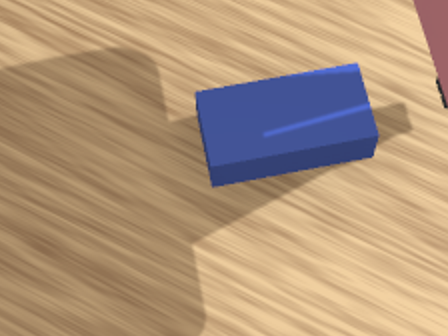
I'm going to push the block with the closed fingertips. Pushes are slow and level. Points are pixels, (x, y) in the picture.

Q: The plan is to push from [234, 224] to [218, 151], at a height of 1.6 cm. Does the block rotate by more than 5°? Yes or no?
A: Yes

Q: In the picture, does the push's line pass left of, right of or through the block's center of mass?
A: Left of it

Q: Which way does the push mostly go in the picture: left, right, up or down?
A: up
